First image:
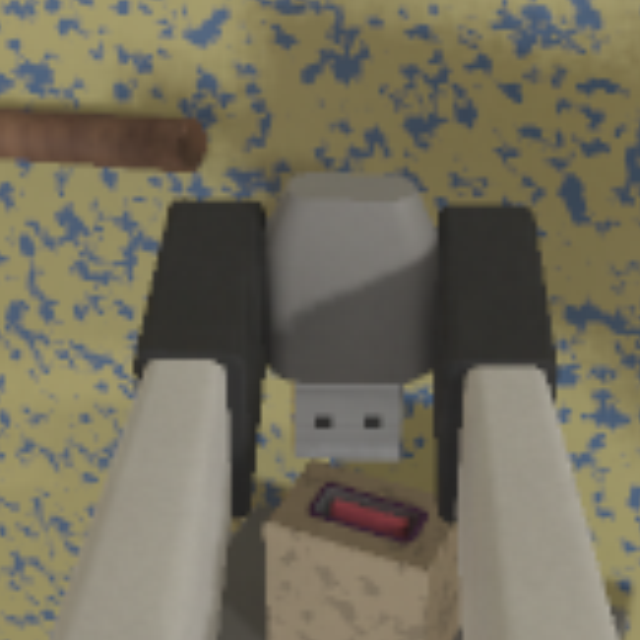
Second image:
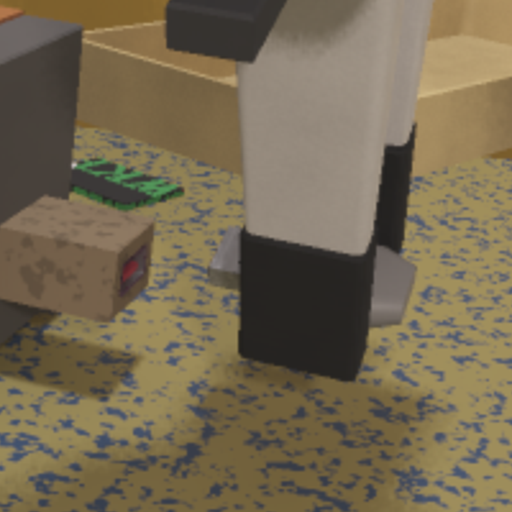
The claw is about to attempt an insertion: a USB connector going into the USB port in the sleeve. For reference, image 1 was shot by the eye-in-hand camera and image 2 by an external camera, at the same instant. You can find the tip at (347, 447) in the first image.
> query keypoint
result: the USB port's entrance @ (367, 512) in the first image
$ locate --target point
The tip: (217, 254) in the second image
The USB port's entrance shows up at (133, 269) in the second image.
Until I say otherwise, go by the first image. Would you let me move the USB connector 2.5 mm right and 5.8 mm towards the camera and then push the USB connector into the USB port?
No. That move goes the wrong way. Turn the USB connector 22° clockwise, as seen from its rear end. Move the USB connector 2.5 mm right and 5.8 mm away from the camera. Then guide it straight in.
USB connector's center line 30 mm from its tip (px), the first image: (350, 224)
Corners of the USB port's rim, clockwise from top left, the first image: (329, 486), (423, 514), (407, 539), (312, 511)
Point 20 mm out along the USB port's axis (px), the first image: (370, 385)
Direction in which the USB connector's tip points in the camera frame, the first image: [-0.03, 0.90, 0.43]
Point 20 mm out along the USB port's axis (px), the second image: (237, 292)
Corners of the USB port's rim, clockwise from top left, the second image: (123, 267), (146, 247), (143, 272), (120, 293)
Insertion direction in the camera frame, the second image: [-0.94, -0.21, 0.28]
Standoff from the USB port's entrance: 15.5 mm
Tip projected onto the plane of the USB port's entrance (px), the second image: (136, 237)
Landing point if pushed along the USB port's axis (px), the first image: (346, 545)
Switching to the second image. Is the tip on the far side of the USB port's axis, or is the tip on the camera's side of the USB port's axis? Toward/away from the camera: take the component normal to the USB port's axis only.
Camera's side
